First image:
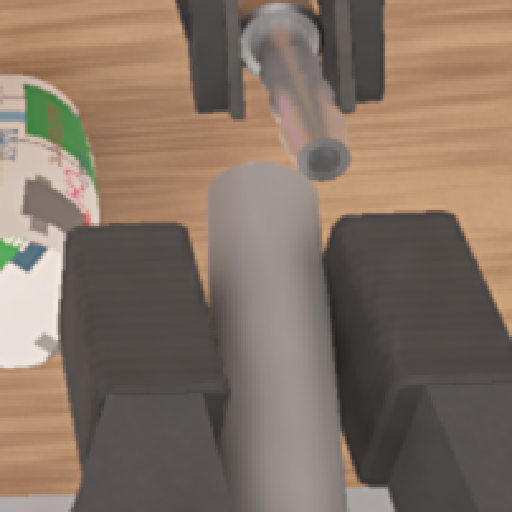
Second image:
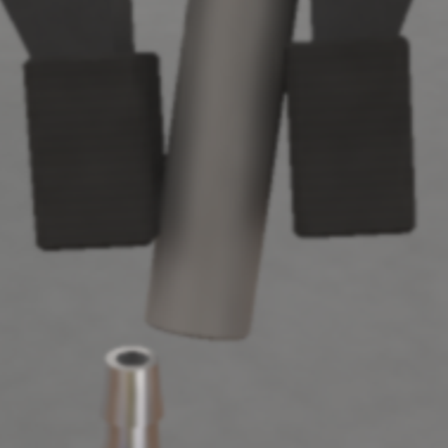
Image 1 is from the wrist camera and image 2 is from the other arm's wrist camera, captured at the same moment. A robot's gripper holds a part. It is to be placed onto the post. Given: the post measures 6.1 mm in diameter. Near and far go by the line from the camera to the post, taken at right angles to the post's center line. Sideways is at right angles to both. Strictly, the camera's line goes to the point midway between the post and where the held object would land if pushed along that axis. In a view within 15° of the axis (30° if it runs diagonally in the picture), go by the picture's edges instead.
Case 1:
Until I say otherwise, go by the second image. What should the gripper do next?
Swing the part's tail end 6° left and 16° towards the camera, pivoting on its leading end. Shift the part 5.8 mm left and 2.2 mm towards the camera. Then push it straight on.

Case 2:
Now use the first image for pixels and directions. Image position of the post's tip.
[323, 160]

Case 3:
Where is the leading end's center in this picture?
[261, 195]

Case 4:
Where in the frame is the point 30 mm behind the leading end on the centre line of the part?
[279, 496]

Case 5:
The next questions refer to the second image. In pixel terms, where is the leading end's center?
[196, 328]

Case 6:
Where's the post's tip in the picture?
[132, 358]

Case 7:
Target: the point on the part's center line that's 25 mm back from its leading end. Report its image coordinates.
[235, 53]

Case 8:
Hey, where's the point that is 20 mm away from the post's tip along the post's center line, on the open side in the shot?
[135, 147]

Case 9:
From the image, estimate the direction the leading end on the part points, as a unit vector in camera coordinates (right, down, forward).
[-0.14, 0.98, 0.13]

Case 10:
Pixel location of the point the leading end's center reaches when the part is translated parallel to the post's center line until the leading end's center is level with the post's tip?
[196, 349]

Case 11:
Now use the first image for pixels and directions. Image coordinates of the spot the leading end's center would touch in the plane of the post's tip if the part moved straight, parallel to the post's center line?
[258, 182]
